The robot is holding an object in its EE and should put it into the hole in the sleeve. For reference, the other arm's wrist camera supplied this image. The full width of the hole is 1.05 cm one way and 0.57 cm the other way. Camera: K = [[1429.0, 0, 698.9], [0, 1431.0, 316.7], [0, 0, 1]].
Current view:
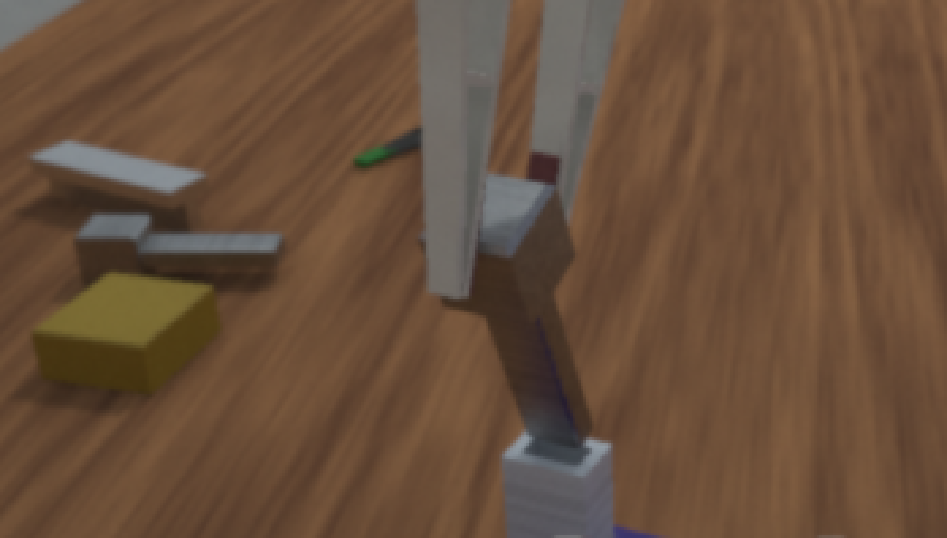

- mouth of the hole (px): [557, 450]
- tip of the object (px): [560, 431]
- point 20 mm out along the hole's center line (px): [551, 343]
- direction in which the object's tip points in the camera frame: [0.13, 0.67, 0.73]
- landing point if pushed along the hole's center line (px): [561, 445]
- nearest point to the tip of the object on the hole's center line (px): [556, 436]
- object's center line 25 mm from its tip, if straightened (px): [554, 294]
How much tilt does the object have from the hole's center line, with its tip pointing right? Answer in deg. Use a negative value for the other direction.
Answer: 10
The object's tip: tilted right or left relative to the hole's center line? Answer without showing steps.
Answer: right
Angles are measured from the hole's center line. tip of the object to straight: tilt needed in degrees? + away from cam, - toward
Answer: -18°
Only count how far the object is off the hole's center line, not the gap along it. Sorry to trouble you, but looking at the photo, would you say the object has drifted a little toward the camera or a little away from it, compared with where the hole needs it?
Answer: away
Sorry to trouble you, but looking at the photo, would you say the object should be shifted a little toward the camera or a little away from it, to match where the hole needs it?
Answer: toward
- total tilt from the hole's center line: 21°
